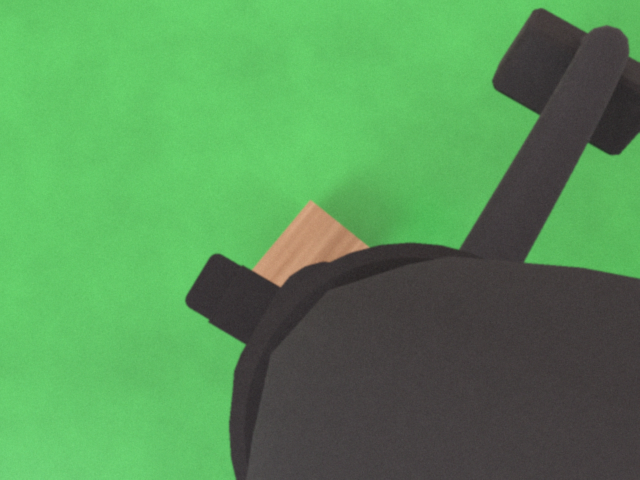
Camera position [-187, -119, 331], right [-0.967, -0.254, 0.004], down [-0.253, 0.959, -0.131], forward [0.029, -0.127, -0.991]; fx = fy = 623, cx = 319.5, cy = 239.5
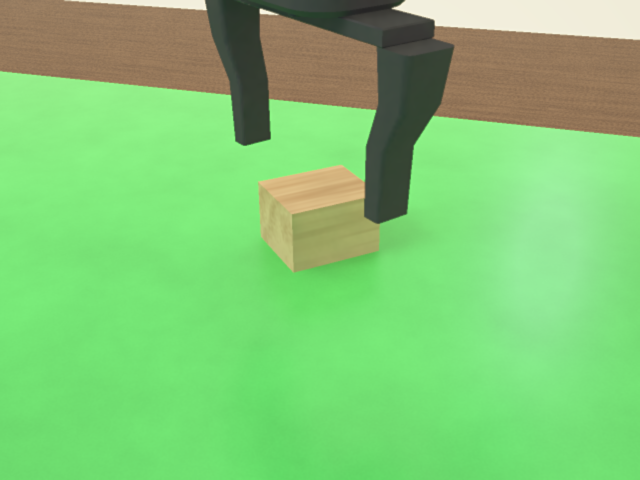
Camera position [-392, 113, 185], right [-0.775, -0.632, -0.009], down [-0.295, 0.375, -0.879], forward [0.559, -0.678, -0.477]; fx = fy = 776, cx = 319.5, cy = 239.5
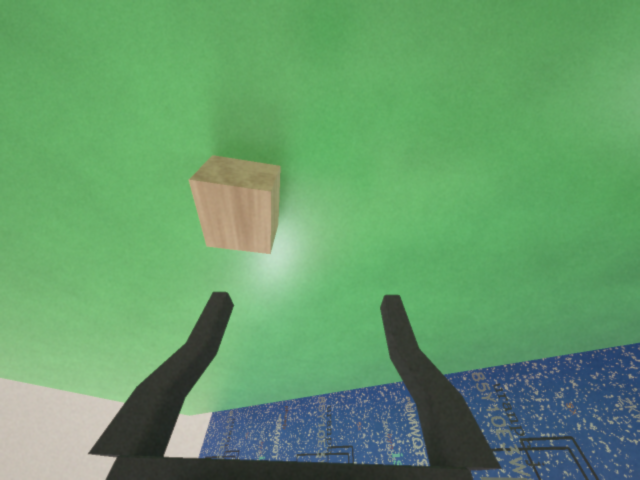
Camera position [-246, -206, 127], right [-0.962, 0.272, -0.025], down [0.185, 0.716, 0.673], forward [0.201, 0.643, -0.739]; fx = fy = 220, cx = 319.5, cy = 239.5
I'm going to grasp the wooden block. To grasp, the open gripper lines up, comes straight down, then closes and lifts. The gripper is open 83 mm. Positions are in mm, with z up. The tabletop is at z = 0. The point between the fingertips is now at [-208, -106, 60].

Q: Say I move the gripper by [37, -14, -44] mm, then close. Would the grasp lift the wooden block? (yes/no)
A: no

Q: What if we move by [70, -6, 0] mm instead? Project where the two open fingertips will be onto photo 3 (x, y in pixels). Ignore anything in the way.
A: [123, 308] and [260, 311]

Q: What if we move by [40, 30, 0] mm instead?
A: [203, 330] and [325, 333]

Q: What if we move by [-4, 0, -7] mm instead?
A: [242, 288] and [387, 291]

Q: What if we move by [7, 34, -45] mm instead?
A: [264, 274] and [366, 276]

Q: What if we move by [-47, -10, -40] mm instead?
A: [311, 224] and [447, 225]

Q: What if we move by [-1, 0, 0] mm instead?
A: [233, 299] and [384, 301]

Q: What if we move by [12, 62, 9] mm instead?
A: [258, 358] and [374, 361]

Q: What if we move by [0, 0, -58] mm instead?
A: [256, 232] and [367, 233]
